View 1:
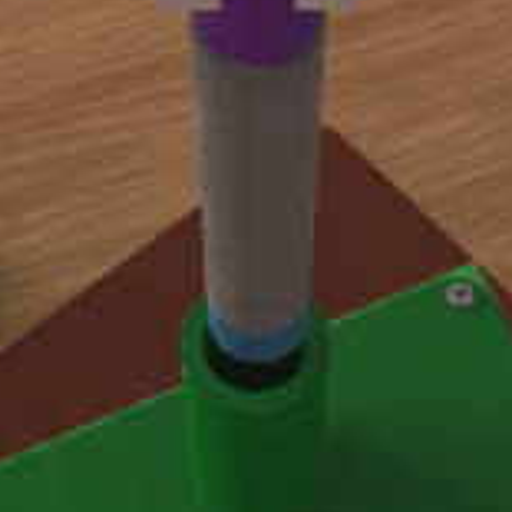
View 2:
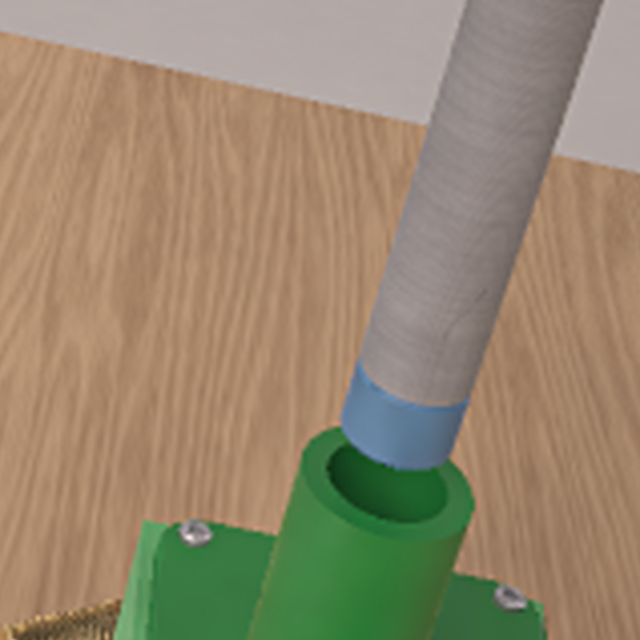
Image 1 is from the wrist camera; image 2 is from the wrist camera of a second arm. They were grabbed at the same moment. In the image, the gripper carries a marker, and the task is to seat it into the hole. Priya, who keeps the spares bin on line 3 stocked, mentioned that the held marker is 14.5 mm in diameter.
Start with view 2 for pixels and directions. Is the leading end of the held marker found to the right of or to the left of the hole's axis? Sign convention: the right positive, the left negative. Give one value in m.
-0.001
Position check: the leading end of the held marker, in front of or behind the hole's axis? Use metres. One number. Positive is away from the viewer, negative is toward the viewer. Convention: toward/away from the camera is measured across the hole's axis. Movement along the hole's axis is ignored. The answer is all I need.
+0.001
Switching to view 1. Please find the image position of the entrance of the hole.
[255, 343]
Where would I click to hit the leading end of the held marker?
[258, 319]
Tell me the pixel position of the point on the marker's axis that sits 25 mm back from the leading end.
[258, 237]
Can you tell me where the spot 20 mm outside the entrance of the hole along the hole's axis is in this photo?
[254, 281]
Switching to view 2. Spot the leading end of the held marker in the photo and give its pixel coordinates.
[394, 437]
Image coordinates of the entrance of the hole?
[387, 481]
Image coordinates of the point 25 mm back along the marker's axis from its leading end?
[447, 272]
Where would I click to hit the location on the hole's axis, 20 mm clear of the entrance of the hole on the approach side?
[428, 352]
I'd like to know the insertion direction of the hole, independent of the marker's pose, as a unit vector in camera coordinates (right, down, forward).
[-0.20, 0.87, 0.44]
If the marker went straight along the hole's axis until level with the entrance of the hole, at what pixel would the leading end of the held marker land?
[382, 476]
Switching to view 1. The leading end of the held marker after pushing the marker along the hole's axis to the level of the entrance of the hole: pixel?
[258, 337]
